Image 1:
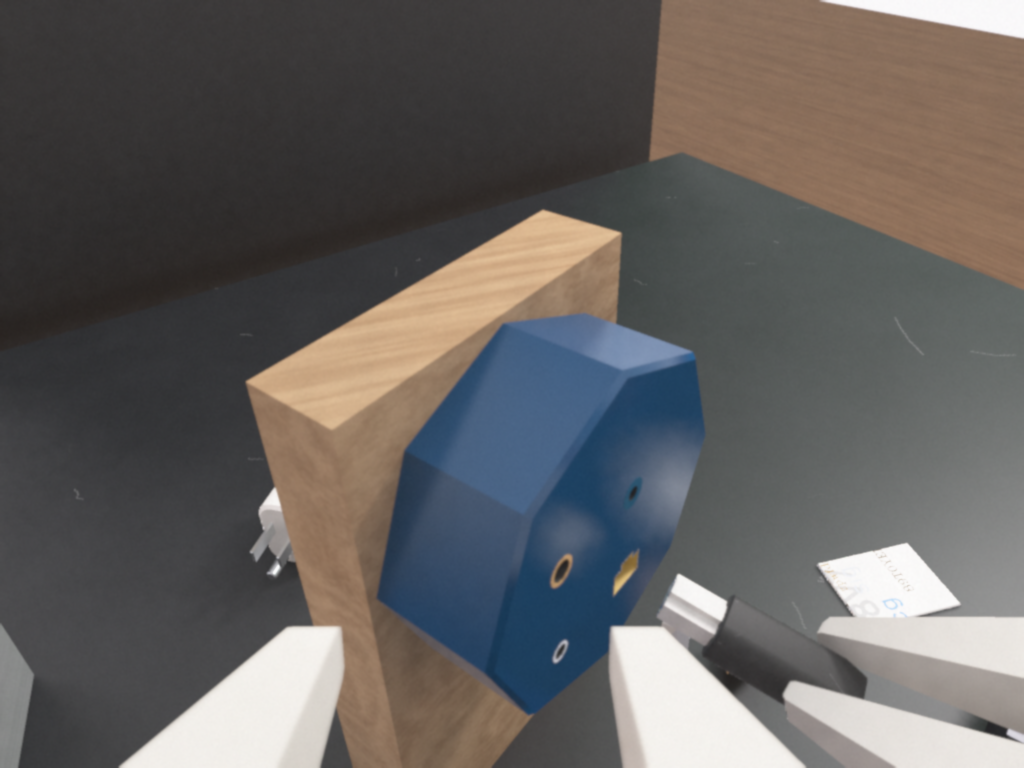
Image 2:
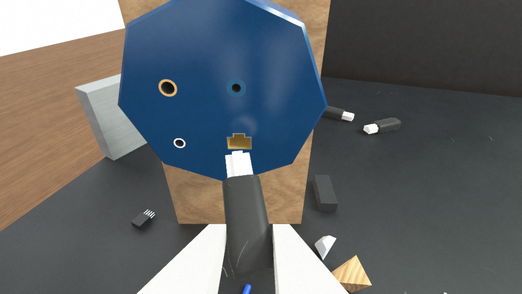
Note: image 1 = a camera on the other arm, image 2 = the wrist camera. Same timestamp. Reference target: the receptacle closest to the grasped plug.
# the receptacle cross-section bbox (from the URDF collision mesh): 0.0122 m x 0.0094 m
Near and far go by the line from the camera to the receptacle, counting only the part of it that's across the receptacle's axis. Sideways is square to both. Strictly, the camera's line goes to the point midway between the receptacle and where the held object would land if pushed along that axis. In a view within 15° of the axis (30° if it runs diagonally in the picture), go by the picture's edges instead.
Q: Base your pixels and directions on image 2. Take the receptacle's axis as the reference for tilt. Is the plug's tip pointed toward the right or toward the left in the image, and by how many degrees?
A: Toward the left, 12°
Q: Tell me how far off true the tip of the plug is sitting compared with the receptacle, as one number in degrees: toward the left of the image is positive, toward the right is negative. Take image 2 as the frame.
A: 12°
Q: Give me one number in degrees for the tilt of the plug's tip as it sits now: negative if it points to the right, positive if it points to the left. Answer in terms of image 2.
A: +12°
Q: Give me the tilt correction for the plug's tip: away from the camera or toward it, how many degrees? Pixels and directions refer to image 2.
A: Away from the camera, 15°
